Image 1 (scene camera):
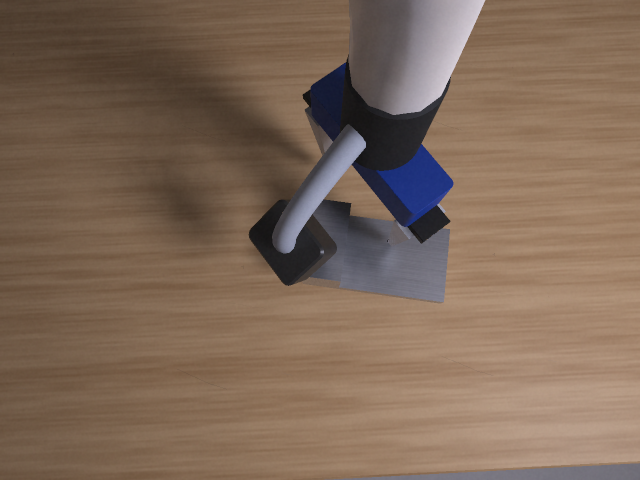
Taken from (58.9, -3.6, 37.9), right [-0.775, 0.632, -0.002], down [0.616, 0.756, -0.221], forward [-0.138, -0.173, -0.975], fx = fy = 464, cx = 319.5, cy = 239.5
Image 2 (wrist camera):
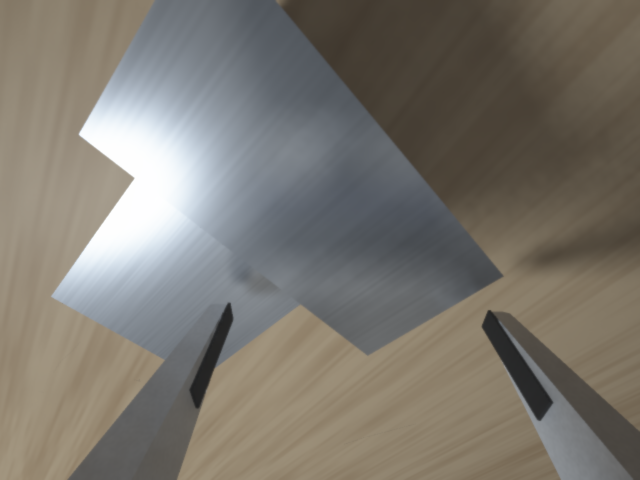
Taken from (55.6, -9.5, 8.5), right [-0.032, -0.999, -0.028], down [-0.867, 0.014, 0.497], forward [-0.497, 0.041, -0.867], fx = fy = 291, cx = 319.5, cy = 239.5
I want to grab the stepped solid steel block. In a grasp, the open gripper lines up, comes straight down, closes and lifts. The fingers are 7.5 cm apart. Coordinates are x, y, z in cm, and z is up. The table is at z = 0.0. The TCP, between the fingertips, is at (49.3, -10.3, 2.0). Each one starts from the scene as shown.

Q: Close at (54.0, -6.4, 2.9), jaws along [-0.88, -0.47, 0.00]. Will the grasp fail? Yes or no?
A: Yes

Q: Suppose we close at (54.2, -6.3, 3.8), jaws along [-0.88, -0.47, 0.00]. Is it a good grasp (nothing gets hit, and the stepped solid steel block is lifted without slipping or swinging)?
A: No
